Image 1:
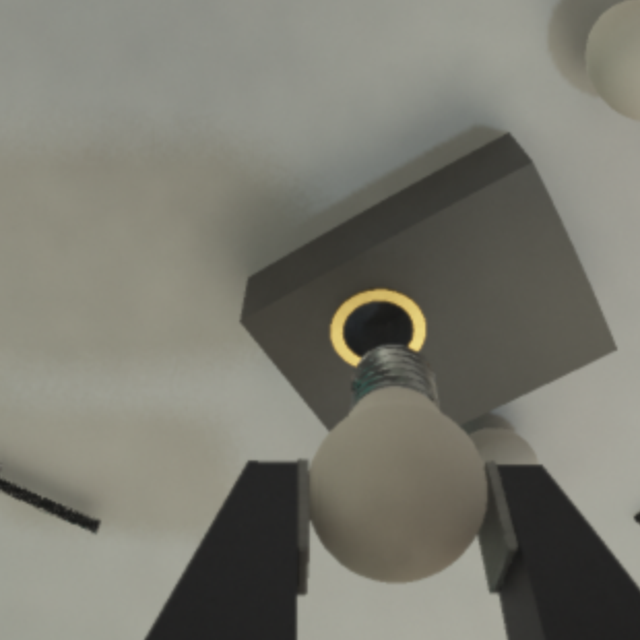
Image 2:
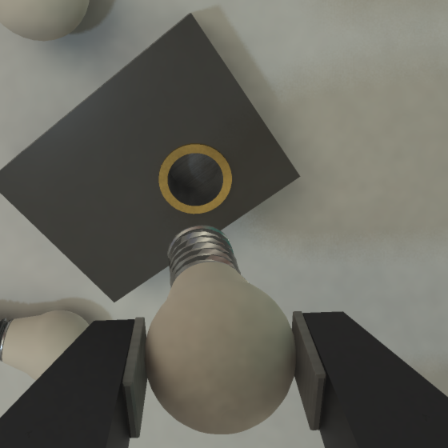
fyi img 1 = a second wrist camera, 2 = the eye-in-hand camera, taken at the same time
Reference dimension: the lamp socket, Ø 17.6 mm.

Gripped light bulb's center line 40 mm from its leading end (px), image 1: [397, 511]
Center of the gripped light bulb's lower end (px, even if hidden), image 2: [199, 251]
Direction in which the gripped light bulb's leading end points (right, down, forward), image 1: [0.10, -0.53, 0.84]
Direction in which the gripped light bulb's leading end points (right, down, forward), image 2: [-0.13, -0.52, 0.84]
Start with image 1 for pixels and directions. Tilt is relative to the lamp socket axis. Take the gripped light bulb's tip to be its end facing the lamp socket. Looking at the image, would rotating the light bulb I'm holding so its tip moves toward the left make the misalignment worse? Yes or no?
No
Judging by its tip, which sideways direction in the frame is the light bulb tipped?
Right
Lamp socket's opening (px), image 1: [378, 331]
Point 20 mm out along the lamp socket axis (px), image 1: [384, 380]
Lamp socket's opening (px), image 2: [195, 180]
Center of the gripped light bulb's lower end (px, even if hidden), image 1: [393, 379]
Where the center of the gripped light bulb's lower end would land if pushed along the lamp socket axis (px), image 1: [382, 301]
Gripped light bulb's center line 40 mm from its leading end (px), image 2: [223, 371]
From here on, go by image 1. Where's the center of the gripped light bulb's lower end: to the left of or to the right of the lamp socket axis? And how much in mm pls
Right, 1.9 mm
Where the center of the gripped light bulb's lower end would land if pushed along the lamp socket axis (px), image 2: [195, 205]
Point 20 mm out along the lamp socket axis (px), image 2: [197, 204]
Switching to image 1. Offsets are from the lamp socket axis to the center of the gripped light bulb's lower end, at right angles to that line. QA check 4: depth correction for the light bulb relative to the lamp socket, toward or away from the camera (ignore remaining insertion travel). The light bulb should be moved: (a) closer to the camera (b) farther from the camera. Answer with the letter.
b
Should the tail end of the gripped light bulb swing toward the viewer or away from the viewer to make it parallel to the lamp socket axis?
Away
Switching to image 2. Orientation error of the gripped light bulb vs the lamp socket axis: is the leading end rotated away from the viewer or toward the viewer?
Toward
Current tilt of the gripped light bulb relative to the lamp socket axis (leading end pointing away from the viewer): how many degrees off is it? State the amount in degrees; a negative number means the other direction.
-5.5
